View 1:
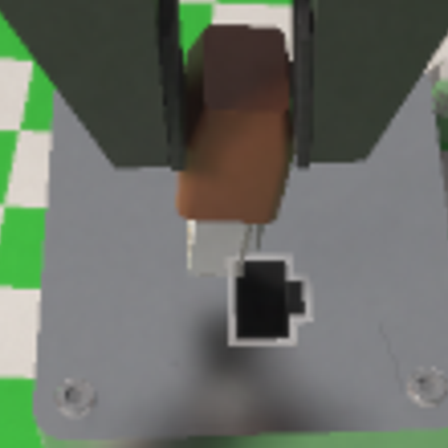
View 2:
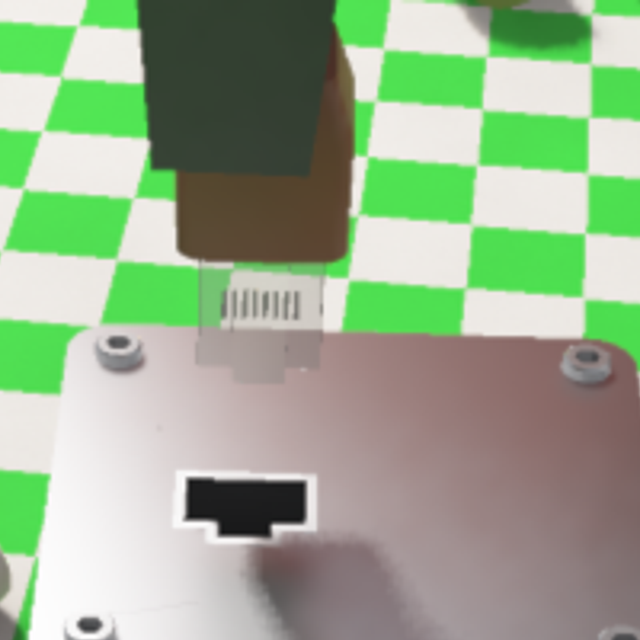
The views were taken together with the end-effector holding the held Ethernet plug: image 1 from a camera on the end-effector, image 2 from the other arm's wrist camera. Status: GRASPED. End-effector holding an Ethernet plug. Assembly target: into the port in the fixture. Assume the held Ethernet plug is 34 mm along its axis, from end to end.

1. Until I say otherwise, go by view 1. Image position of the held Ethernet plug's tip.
x=213, y=237
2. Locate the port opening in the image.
x=261, y=299
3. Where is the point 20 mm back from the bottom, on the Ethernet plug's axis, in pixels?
x=231, y=144
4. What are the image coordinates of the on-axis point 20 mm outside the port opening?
x=260, y=217
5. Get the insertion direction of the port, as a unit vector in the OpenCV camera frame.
[0.01, 0.58, 0.81]
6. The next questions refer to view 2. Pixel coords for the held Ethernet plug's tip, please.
x=259, y=345
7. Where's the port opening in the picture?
x=245, y=501
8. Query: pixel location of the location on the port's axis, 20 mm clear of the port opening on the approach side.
x=250, y=331
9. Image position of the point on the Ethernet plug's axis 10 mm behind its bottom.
x=261, y=265
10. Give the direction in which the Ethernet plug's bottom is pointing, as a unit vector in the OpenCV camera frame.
[0.00, 0.61, 0.79]
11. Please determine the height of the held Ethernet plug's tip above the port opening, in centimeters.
1.43
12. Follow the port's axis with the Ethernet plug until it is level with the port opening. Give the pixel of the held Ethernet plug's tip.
x=255, y=464
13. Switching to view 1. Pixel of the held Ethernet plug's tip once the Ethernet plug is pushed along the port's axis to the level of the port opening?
x=216, y=295
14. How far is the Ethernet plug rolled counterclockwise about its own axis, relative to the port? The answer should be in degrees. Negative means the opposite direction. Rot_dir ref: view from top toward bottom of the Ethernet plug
0.0
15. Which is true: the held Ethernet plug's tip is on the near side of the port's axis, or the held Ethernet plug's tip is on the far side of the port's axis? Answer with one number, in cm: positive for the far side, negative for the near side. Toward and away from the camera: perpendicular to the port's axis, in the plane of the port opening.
+0.09
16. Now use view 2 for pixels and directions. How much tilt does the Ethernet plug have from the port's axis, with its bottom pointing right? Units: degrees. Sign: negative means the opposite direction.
+0.2
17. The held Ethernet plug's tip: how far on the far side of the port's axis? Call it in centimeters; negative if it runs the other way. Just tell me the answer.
+0.59
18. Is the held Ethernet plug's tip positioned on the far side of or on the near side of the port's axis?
far side
